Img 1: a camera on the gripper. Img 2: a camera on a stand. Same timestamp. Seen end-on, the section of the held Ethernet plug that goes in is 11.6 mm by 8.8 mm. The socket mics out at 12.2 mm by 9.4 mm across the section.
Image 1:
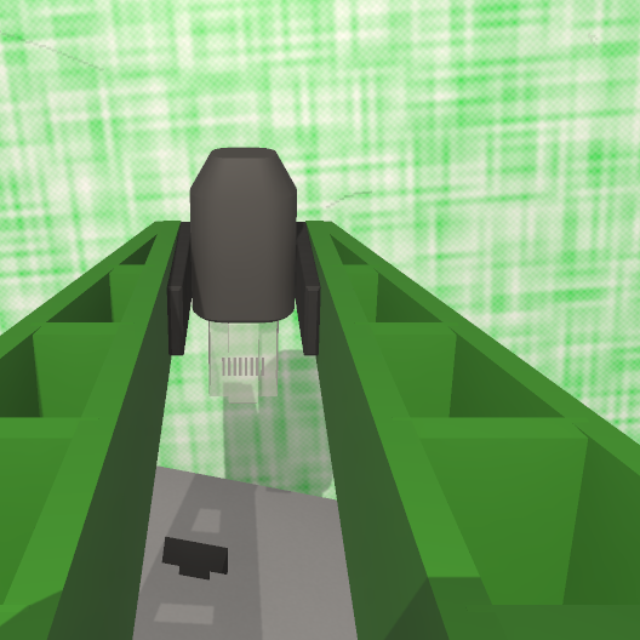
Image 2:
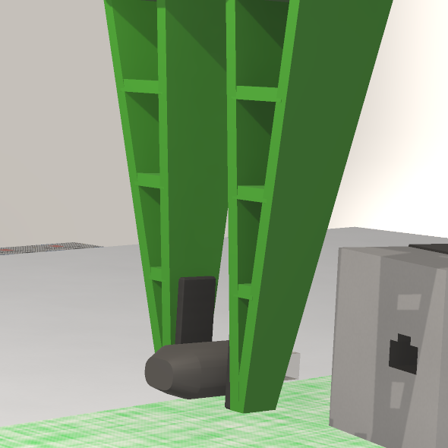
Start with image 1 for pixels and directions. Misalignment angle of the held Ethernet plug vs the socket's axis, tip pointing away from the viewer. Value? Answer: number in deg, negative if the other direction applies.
2

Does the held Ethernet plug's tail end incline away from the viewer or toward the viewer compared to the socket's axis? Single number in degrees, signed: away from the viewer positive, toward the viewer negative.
-2

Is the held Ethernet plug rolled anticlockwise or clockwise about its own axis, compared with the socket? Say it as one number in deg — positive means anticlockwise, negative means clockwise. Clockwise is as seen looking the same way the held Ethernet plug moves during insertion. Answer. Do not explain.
0

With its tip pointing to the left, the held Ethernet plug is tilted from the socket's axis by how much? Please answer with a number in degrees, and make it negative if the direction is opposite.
-12

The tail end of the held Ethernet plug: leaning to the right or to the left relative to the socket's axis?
Left

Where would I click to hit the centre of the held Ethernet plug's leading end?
[243, 387]

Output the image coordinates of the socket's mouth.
[195, 555]

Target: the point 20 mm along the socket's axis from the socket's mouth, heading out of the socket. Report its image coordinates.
[218, 464]

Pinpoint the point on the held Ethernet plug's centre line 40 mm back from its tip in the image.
[243, 164]

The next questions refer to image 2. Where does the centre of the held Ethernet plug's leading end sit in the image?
[283, 362]

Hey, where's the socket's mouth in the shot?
[403, 357]

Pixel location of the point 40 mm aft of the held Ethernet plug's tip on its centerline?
[164, 373]

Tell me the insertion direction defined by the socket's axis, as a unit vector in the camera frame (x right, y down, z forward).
[0.90, -0.01, 0.43]

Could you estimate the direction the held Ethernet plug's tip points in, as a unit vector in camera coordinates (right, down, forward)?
[0.79, -0.01, 0.62]

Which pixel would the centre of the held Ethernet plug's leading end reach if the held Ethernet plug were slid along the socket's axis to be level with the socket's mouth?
[400, 356]

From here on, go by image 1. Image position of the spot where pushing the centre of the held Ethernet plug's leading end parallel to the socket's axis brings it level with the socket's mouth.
[201, 556]

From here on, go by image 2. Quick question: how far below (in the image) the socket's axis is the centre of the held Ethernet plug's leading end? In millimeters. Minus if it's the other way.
-0.2

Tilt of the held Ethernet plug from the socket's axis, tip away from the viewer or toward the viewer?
Away
